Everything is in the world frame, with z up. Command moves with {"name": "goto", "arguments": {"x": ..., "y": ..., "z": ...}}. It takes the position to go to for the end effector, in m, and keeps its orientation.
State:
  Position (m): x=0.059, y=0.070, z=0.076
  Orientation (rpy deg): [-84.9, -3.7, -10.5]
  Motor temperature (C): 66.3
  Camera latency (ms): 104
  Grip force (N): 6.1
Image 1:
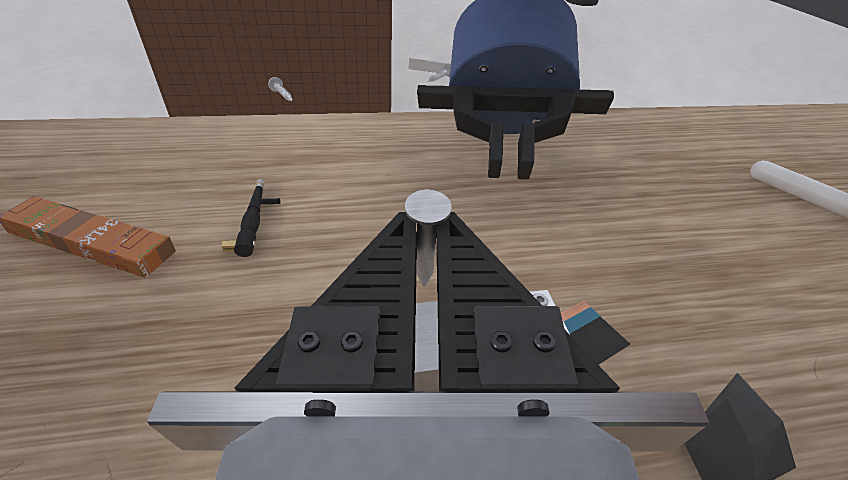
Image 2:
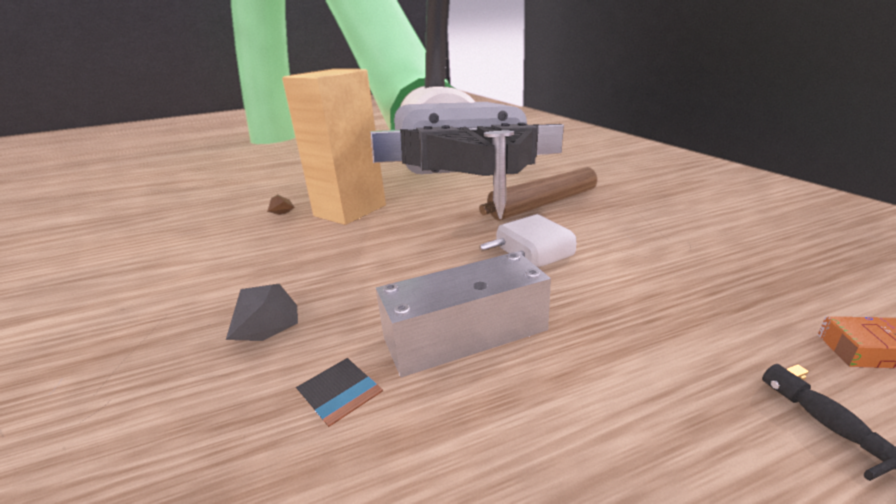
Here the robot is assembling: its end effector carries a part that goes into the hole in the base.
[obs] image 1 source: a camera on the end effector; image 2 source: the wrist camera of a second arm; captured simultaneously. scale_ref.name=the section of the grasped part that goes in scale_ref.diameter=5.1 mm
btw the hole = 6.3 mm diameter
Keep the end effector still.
{"name": "goto", "arguments": {"x": 0.059, "y": 0.070, "z": 0.076}}
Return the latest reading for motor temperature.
66.3 C
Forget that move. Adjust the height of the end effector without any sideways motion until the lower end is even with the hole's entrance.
{"name": "goto", "arguments": {"x": 0.059, "y": 0.070, "z": 0.051}}
